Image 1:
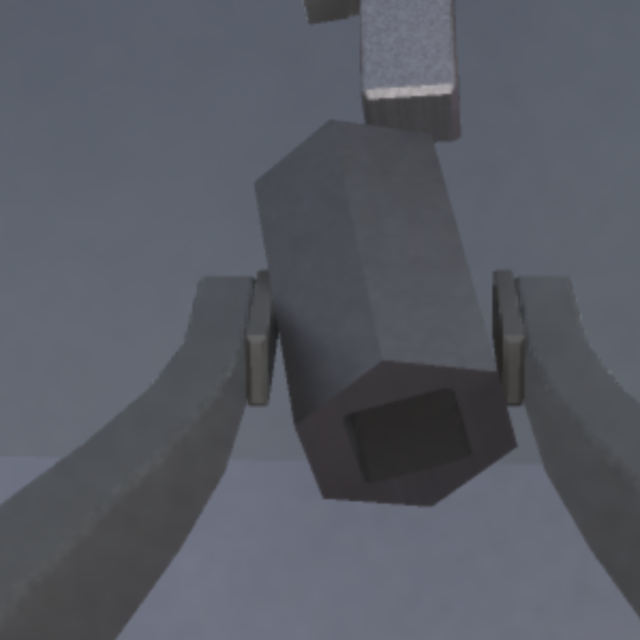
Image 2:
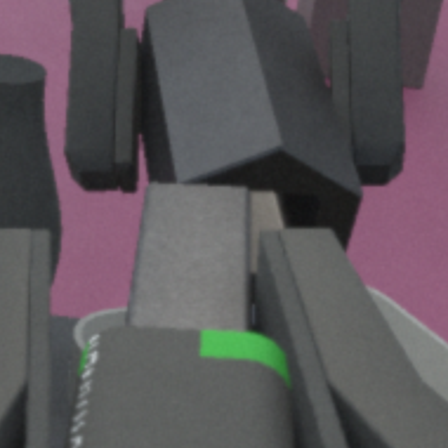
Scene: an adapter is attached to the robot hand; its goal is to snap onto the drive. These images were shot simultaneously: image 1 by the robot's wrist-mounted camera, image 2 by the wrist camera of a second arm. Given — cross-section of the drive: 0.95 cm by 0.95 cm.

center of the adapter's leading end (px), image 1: (353, 193)
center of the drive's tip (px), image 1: (412, 120)
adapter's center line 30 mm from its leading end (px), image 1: (404, 417)
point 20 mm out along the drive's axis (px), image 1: (418, 294)
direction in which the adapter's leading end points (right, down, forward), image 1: [-0.16, -0.67, 0.72]
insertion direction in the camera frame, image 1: [-0.02, -0.85, 0.53]
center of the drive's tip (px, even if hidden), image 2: (196, 229)
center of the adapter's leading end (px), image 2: (261, 233)
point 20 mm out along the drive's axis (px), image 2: (202, 147)
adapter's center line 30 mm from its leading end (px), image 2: (220, 62)
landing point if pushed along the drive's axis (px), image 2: (261, 262)
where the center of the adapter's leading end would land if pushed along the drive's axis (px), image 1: (353, 141)
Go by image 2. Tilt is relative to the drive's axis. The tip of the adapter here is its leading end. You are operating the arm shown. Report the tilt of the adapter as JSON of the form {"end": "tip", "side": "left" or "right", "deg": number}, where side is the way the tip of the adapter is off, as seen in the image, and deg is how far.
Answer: {"end": "tip", "side": "right", "deg": 9}
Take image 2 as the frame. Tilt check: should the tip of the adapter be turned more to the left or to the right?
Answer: left
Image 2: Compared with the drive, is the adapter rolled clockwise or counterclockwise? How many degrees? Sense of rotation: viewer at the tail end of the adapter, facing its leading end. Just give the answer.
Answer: counterclockwise, 6 degrees
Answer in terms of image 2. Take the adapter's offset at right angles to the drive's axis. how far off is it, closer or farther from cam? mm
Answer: farther, 3.2 mm
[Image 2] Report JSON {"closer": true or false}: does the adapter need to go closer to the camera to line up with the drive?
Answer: {"closer": true}
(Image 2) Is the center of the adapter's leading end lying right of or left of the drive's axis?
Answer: right
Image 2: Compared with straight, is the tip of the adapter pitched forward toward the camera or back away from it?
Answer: The tip is pitched back away from the camera.
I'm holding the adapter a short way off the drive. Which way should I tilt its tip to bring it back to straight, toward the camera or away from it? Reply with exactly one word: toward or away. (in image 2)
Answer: toward
